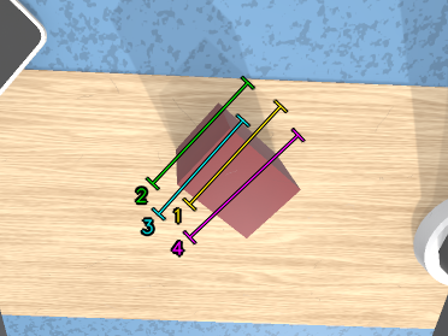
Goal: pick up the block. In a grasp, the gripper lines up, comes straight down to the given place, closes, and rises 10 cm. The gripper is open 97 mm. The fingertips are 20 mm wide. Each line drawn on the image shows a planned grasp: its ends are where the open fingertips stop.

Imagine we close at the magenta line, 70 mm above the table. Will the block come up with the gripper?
No.
